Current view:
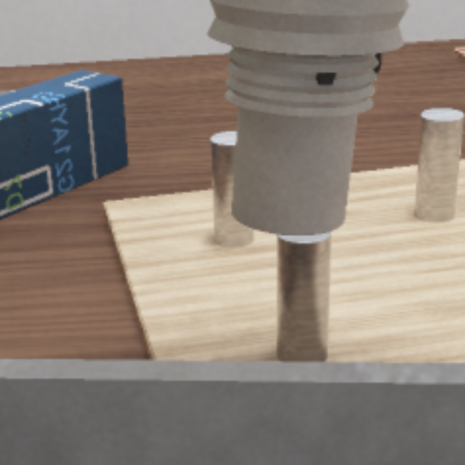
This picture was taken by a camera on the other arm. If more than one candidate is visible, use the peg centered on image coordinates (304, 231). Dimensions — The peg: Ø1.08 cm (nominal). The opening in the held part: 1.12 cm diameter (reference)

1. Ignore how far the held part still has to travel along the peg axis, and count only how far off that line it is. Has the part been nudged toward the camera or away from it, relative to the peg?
Toward it
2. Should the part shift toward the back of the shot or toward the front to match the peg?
Toward the back
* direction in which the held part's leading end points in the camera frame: [-0.02, 0.91, 0.42]
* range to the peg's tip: 19.4 cm
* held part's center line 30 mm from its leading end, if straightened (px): [288, 32]
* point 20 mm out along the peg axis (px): [305, 135]
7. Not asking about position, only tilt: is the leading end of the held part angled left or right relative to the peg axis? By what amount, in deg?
left, 4.6°
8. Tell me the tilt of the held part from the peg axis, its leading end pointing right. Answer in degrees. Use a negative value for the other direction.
-4.6
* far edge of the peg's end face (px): [304, 221]
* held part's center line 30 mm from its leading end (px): [304, 30]
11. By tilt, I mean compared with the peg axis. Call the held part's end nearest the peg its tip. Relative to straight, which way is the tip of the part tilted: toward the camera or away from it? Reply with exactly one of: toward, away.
toward
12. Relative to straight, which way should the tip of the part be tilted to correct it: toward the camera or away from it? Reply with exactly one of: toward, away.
away
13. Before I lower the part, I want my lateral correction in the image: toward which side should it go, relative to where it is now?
The right.
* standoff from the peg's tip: 15.7 mm
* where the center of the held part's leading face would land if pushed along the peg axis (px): [287, 299]
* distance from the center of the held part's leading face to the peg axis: 29.2 mm
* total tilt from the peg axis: 5.8°
